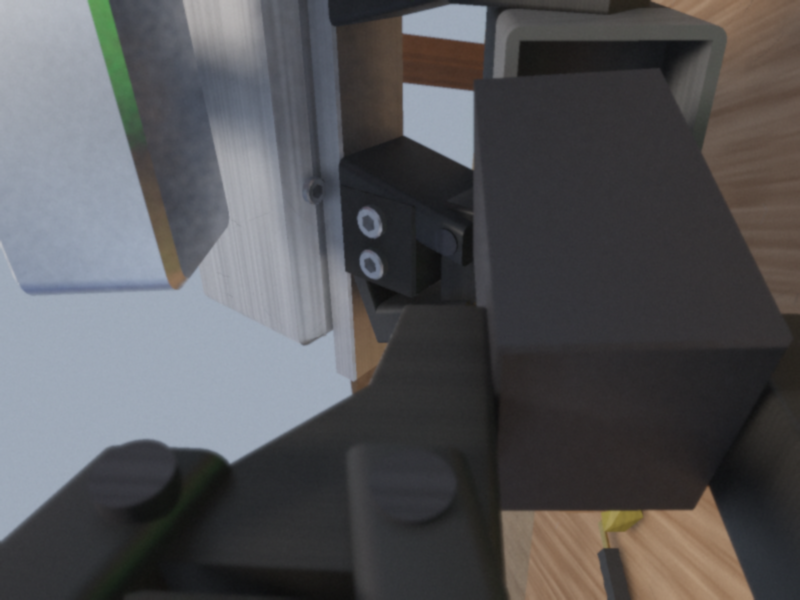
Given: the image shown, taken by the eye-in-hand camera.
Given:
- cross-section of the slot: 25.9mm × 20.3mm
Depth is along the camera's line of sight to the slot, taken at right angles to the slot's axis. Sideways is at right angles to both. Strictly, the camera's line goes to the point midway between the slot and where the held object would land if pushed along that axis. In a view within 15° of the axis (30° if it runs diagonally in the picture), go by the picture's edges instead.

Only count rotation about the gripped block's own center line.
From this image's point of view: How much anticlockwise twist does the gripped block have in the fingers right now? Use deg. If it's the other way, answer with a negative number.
3.0
